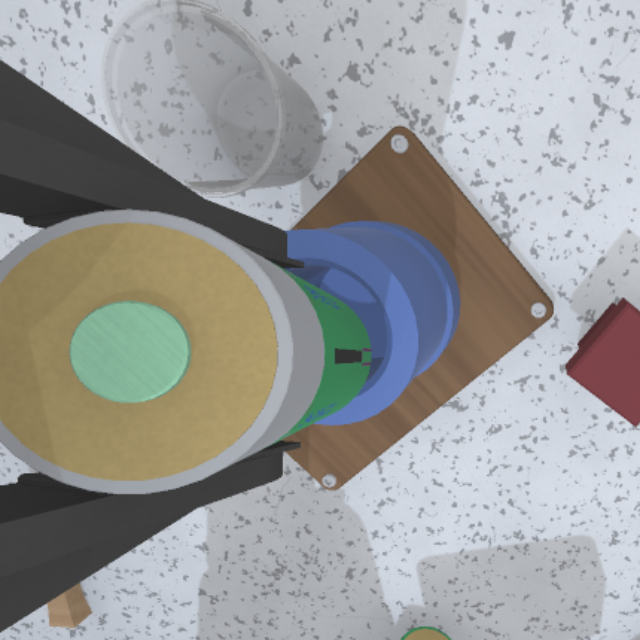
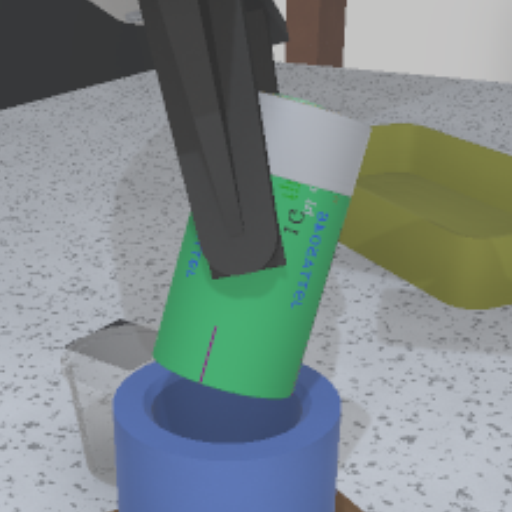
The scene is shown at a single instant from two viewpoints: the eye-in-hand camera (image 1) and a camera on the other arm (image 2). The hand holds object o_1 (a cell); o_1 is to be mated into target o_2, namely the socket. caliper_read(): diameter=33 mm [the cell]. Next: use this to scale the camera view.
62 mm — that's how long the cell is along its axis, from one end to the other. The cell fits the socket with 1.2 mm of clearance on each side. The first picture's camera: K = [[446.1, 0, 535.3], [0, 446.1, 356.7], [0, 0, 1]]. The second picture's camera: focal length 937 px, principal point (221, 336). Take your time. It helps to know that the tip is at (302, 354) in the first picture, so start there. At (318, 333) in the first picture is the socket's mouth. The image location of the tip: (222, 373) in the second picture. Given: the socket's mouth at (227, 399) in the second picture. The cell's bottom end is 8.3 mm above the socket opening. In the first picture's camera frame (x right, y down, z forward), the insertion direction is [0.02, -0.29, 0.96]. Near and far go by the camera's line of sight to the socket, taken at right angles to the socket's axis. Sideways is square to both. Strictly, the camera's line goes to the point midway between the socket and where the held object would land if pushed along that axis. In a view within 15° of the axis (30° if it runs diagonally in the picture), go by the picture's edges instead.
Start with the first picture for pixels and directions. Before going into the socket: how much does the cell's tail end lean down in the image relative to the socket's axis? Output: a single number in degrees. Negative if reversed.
-9
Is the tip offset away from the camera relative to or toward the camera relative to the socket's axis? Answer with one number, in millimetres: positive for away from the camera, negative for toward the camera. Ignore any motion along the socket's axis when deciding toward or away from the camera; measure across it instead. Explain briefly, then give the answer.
The first picture: tip at (302, 354), socket at (318, 333)
The second picture: tip at (222, 373), socket at (227, 399)
Let g be the gap along the axis, d the offset away from the first picture's camera, and s the offset downward in the first picture
s ≈ 2.8 mm
In the first picture it looks 5.8 mm out along the axis: 0.5 g + 0.87 d - 0.02 s = 5.8
In the second picture it looks 5.7 mm out along the axis: 0.87 g - 0.14 d - 0.46 s = 5.7
Solving: g = 8.3 mm, d = 1.9 mm
Answer: 1.9
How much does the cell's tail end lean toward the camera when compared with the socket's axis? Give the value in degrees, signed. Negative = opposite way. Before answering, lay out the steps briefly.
Tip at (302, 354)
50 mm back along its center line: (189, 352)
If it were straight, that would be at (119, 455)
The difference has a component of 99.5 px toward the camera
At about 6.21 px/mm, that's 99.5 / 6.21 = 16.0 mm
Its tail end leans asin(16.0 / 50) = 19° that way, so its tip points away from the camera
Answer: 19
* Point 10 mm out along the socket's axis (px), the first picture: (298, 343)
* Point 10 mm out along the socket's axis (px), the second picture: (227, 360)
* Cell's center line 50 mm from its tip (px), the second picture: (283, 157)
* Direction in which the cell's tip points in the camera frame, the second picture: [-0.27, 0.95, 0.18]
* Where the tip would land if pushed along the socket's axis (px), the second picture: (222, 405)
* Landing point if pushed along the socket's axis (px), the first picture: (318, 346)
